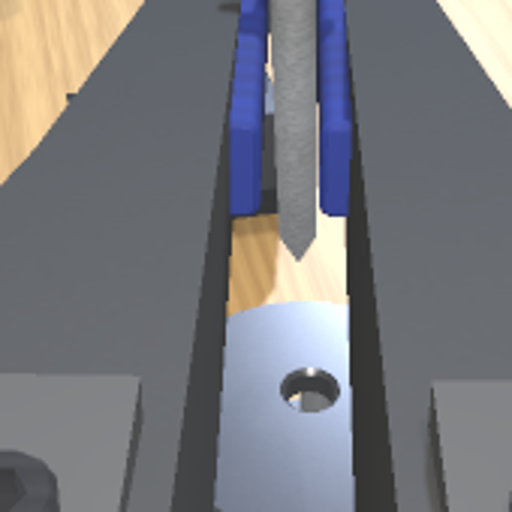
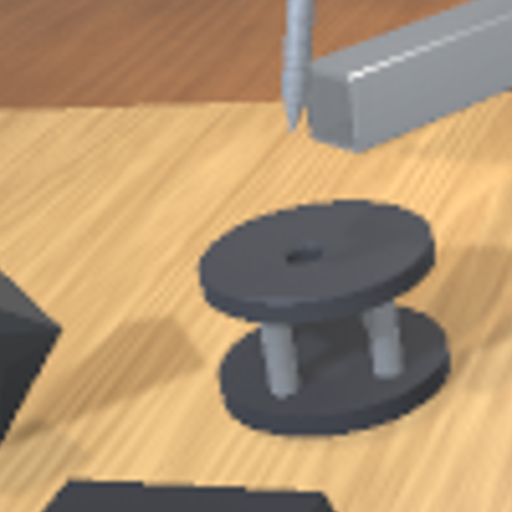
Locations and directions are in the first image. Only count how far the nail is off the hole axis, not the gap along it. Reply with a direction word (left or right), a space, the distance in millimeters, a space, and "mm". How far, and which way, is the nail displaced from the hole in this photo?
left 2 mm
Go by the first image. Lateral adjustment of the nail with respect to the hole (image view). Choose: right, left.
Right
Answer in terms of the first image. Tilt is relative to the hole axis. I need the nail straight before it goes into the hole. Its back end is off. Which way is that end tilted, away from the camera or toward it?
Toward the camera.
